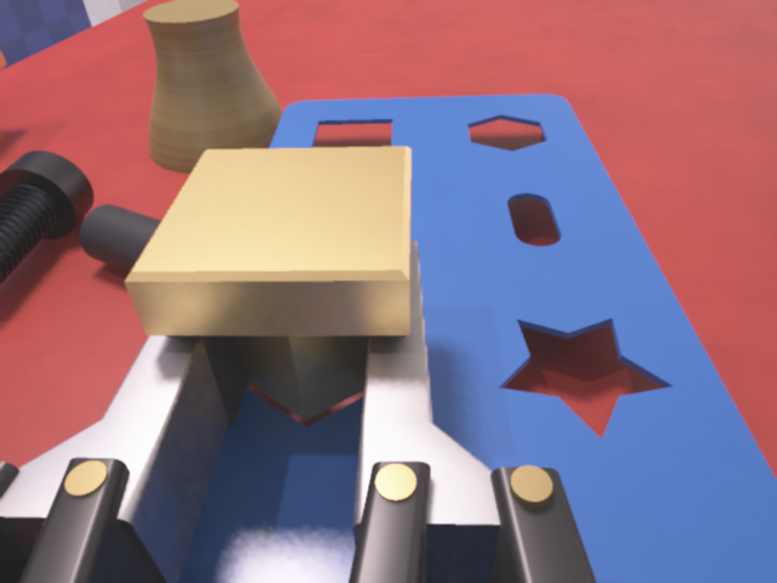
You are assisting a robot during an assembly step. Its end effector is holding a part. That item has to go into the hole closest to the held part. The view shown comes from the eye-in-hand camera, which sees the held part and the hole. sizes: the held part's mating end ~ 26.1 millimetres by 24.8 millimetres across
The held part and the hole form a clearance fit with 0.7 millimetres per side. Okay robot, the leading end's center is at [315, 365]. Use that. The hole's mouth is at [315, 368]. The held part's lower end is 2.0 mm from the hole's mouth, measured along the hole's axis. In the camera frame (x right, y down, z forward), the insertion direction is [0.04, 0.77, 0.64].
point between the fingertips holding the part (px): [314, 285]
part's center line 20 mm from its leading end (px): [302, 286]
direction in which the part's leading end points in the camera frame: [0.04, 0.77, 0.64]
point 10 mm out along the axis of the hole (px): [309, 332]
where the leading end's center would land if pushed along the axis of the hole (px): [316, 372]
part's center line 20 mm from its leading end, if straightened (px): [302, 286]
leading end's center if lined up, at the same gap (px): [314, 361]
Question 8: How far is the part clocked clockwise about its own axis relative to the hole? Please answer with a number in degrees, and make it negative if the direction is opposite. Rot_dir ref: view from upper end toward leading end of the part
1
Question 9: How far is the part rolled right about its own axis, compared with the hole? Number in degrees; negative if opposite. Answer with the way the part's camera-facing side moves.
-1
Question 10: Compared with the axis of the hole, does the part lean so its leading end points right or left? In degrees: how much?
0°
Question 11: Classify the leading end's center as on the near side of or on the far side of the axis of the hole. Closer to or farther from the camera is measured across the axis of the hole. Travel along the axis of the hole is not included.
near side
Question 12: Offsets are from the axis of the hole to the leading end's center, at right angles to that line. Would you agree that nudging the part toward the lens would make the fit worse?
Yes
